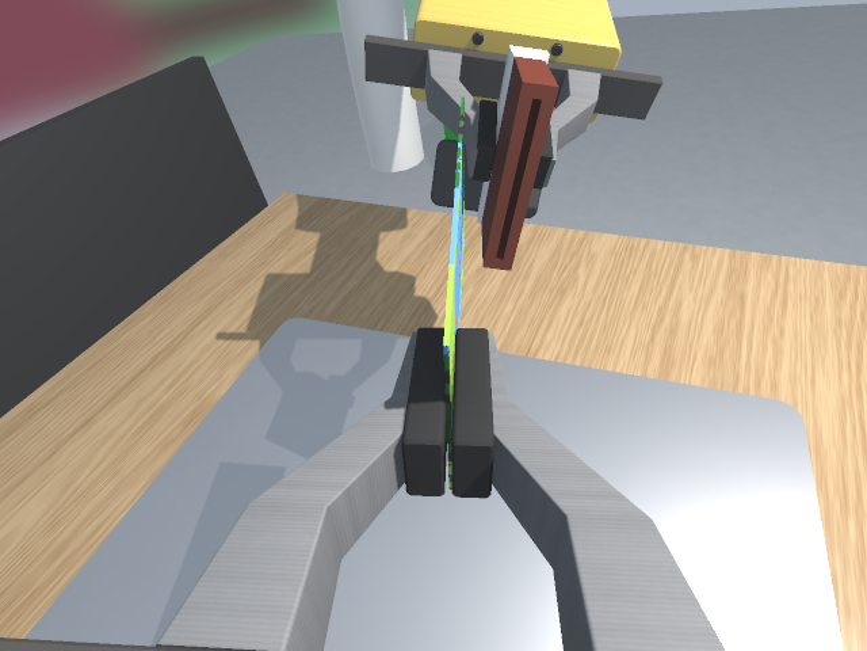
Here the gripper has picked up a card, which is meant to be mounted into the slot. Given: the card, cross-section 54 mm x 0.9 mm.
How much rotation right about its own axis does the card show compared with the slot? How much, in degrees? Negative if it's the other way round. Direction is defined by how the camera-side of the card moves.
-8
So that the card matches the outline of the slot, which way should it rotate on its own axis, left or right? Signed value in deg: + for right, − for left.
8
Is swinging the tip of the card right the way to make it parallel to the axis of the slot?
No
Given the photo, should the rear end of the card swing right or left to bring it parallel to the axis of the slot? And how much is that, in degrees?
Right, 2°
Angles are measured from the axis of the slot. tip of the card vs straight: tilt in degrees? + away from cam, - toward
-9°
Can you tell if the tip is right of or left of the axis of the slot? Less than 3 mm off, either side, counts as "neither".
Left
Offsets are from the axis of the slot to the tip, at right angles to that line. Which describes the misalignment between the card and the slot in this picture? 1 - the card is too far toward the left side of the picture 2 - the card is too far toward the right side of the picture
1
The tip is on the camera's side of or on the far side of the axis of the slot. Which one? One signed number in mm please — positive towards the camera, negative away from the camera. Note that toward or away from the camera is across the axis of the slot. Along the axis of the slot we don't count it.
7.3
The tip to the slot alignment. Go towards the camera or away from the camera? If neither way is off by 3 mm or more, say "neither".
Away
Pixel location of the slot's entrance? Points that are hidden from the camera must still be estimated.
(516, 188)
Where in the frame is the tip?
(462, 184)
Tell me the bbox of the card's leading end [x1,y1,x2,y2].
[461, 101, 464, 249]
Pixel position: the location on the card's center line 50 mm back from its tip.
(456, 300)
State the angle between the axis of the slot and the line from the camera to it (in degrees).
25°
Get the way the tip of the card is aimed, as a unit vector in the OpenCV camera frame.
[0.07, -0.75, 0.66]
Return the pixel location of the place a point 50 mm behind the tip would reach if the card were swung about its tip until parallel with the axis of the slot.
(459, 274)
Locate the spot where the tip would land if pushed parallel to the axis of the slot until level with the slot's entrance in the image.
(463, 173)
